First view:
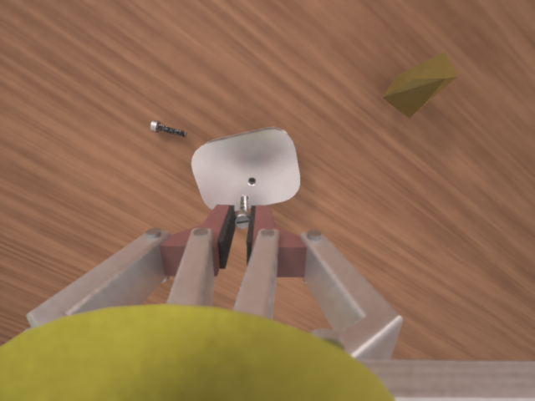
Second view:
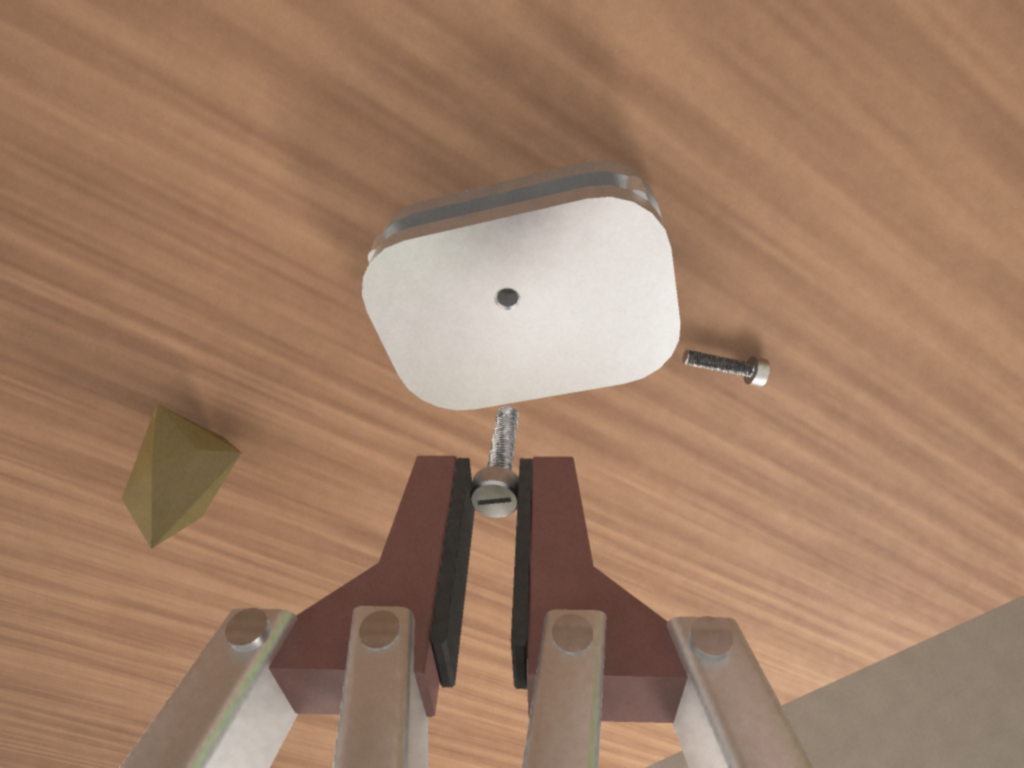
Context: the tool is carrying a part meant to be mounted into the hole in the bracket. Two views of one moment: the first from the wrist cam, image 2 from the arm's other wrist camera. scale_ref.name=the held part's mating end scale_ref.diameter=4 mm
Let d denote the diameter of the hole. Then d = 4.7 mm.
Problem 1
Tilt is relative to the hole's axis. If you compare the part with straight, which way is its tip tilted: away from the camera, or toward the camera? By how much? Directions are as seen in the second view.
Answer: Away from the camera, 6 degrees
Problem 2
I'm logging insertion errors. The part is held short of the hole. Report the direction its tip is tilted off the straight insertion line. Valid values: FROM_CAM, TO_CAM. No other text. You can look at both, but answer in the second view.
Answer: FROM_CAM
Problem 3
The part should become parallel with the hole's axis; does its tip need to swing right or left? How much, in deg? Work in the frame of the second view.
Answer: Left, 3°
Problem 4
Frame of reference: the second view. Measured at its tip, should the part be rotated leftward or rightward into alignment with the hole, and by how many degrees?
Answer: Leftward, 3°
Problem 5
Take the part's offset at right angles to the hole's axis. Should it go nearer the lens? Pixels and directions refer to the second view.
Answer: Yes
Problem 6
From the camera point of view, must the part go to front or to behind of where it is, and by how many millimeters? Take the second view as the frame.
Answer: To front, 2.1 mm
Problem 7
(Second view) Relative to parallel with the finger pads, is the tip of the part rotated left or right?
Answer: Right
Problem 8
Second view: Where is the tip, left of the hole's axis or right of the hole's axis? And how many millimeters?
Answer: Right, 2.0 mm
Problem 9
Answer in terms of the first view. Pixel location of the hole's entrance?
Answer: (251, 181)
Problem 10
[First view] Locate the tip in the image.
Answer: (244, 197)
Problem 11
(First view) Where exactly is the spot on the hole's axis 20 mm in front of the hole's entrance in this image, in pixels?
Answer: (249, 192)
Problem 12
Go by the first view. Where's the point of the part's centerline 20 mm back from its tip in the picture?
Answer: (242, 219)
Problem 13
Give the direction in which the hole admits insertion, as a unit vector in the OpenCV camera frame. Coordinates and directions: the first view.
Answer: [0.00, -0.39, 0.92]
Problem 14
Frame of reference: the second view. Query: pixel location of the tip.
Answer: (508, 414)
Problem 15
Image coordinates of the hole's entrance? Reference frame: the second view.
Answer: (507, 298)
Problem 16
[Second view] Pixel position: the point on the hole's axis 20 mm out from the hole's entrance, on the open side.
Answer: (502, 355)
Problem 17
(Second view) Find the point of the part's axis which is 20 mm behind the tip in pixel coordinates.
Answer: (495, 492)
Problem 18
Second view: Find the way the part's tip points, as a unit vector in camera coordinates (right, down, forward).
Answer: [0.08, -0.56, 0.83]
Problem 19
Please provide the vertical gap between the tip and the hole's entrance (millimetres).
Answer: 34.2 mm
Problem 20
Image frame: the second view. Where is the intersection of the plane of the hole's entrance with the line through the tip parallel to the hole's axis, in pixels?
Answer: (515, 307)
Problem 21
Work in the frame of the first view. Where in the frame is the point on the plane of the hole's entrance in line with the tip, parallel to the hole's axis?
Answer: (249, 178)
